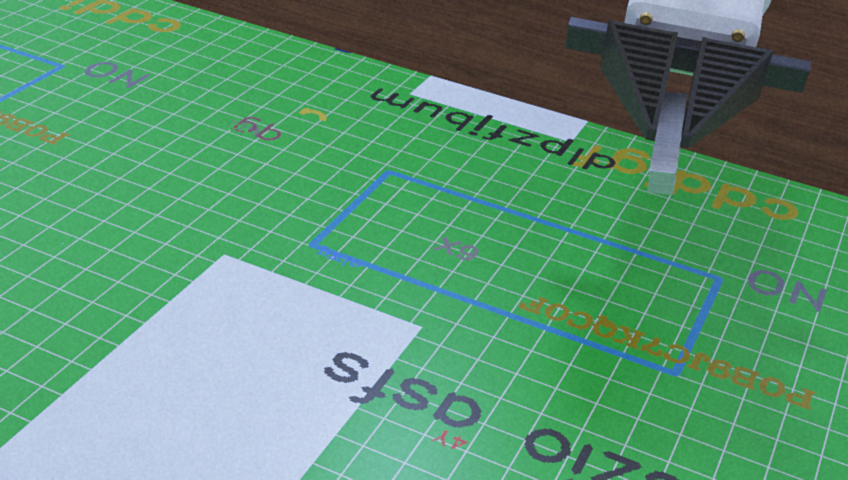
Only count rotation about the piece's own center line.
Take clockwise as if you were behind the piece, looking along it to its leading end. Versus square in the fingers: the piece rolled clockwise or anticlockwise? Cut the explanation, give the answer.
Clockwise
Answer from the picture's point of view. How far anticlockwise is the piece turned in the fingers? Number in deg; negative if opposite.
7
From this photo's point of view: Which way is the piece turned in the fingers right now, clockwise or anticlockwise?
Anticlockwise
